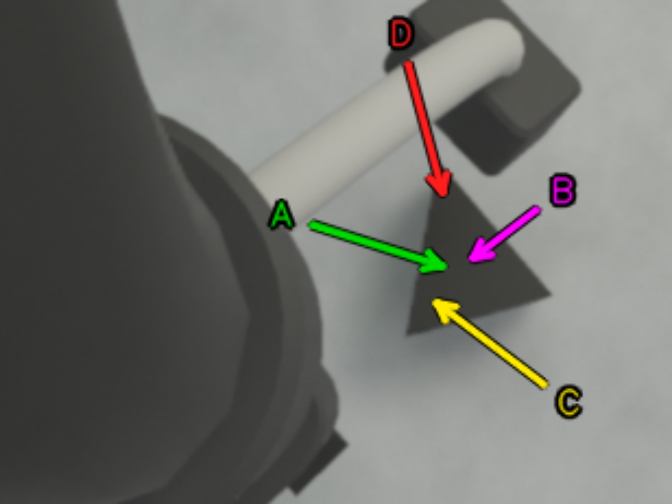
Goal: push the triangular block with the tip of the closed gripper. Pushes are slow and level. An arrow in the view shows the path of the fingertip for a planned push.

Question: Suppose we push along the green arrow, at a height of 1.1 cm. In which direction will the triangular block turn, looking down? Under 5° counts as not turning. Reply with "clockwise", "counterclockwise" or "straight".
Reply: straight

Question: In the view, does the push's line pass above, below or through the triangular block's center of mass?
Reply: Through it

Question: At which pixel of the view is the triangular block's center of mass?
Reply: [462, 268]

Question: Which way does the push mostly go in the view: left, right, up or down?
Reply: right

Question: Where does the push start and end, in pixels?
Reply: From [312, 224] to [442, 266]
